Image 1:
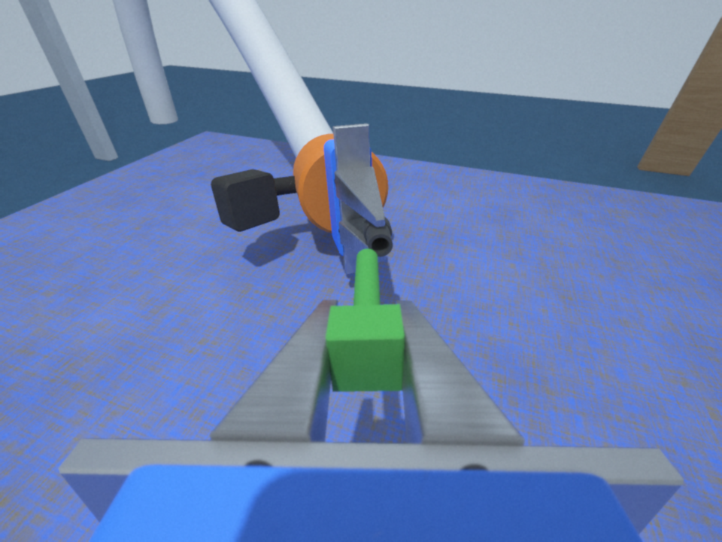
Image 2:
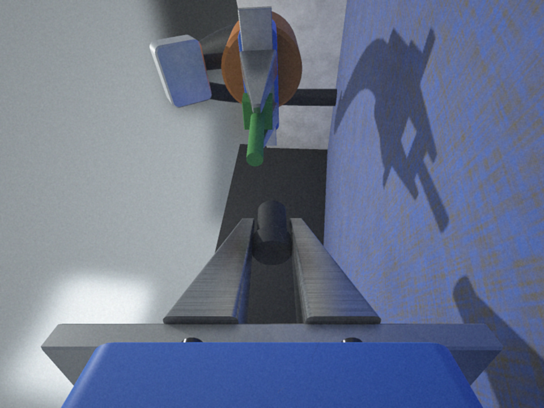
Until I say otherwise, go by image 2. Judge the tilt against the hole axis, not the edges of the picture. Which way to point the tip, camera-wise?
Toward the camera.
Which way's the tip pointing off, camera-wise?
Away from the camera.
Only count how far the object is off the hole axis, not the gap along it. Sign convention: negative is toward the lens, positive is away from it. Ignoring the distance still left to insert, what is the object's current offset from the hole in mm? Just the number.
-7.3
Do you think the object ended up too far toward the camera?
Yes
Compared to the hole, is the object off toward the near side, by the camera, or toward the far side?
Toward the near side, 7.3 mm.
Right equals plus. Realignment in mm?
9.3 mm
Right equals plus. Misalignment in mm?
-9.3 mm
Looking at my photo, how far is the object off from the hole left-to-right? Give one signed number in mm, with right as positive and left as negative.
-9.3 mm
